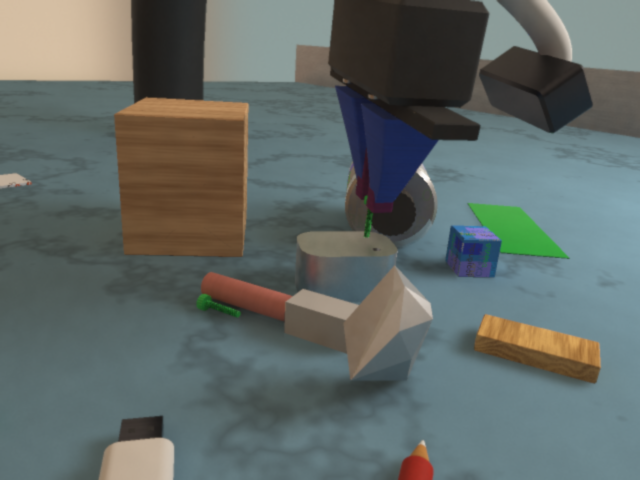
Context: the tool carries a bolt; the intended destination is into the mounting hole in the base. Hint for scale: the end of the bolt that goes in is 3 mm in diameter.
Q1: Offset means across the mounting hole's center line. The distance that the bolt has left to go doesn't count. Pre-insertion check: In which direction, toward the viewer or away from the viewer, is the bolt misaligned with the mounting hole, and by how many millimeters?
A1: Away from the viewer, 8.7 mm

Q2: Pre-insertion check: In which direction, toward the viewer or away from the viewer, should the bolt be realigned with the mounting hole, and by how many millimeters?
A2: Toward the viewer, 8.7 mm

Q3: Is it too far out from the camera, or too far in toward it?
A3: Too far out from the camera, 8.7 mm.

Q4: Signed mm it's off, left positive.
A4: 5.3 mm

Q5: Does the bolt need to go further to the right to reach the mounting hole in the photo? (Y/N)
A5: Y
